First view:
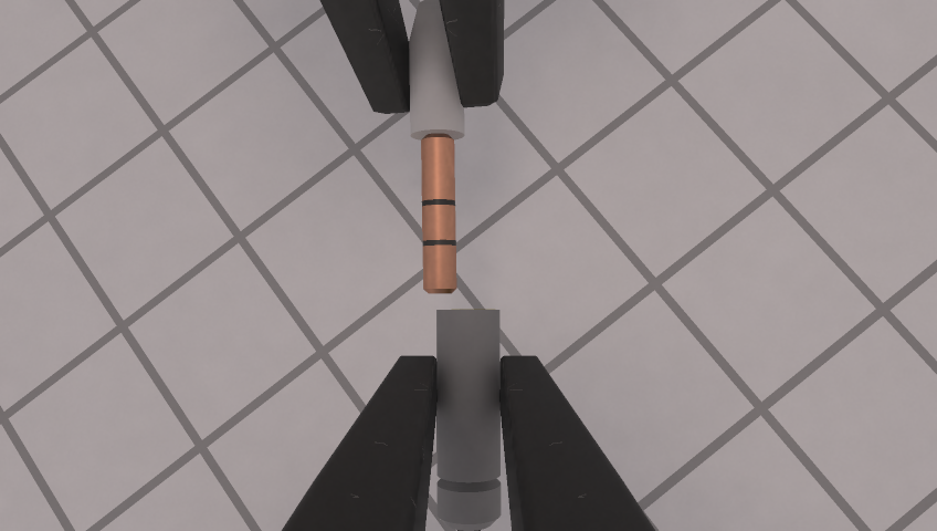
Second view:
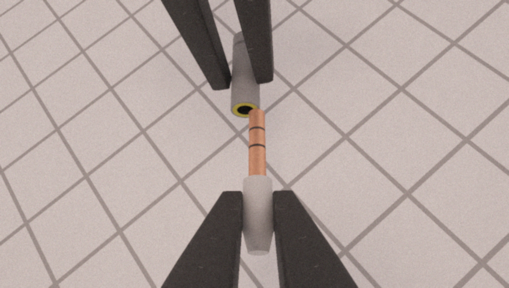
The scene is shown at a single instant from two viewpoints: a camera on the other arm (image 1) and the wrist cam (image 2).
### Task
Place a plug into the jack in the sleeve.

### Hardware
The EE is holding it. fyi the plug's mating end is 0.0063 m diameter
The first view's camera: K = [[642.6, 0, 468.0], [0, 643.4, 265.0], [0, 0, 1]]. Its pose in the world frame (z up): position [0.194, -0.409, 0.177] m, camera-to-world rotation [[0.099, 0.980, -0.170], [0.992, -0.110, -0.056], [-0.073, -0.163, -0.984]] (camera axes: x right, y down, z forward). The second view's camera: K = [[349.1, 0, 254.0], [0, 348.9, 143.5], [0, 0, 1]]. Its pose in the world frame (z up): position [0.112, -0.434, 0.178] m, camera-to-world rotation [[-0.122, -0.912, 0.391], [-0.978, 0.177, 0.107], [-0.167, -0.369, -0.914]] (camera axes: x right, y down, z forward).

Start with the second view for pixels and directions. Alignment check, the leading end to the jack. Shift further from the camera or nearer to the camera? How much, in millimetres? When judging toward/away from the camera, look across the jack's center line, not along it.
3.6 mm further

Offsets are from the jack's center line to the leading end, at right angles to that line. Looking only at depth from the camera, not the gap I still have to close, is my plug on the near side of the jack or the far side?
It's on the near side.

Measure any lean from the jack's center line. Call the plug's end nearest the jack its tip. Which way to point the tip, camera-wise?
Toward the camera.

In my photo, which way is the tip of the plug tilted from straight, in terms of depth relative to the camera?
Away from the camera
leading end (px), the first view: (440, 293)
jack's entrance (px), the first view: (468, 309)
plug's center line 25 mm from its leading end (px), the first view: (438, 161)
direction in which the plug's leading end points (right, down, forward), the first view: [0.02, 1.00, -0.02]
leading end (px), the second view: (256, 111)
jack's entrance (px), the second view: (245, 110)
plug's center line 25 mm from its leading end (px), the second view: (257, 168)
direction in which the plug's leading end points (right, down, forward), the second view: [-0.01, -0.86, 0.51]
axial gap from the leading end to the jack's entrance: 3.1 mm
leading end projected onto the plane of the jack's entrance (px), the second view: (256, 105)
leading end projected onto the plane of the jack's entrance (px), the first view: (440, 309)
